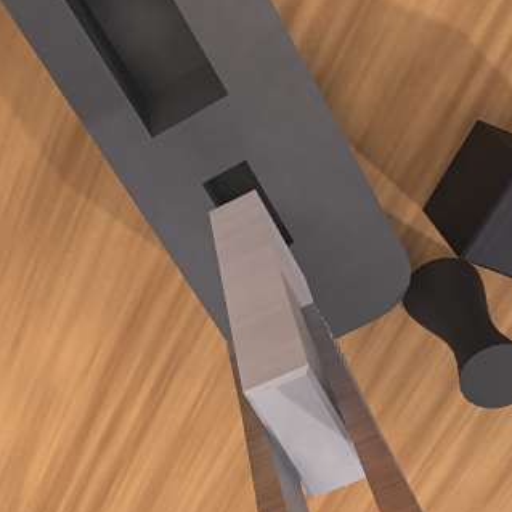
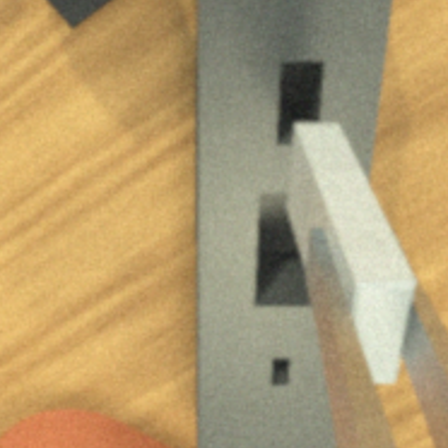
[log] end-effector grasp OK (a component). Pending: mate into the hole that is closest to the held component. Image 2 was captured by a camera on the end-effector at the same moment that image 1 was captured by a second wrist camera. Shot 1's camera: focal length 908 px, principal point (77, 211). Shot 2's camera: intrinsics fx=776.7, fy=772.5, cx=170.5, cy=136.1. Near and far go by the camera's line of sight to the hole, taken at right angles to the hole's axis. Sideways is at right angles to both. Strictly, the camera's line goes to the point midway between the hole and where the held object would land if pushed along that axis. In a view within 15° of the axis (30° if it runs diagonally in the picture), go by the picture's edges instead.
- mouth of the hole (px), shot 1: (248, 213)
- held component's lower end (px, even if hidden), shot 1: (257, 243)
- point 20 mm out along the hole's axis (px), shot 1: (266, 261)
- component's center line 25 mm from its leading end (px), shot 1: (278, 322)
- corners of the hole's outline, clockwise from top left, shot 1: (201, 183), (245, 159), (294, 242), (251, 264)
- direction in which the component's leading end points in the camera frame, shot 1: [0.04, -0.46, 0.89]
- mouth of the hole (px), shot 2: (299, 104)
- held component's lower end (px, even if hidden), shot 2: (311, 164)
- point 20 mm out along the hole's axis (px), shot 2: (314, 147)
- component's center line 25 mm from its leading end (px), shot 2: (338, 235)
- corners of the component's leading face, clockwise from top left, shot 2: (297, 125), (333, 124), (324, 202), (289, 203)
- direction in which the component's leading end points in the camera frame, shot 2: [-0.04, -0.48, 0.88]
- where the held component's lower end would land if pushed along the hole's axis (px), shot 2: (297, 120)
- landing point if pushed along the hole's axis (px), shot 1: (240, 196)

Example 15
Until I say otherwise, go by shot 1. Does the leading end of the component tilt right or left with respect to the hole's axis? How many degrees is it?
right, 2°

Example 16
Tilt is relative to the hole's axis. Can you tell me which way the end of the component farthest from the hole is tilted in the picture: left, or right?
Left

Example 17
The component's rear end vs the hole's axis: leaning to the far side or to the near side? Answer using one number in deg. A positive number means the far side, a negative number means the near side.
1

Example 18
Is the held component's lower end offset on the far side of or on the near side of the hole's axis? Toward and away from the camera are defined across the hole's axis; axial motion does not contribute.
near side
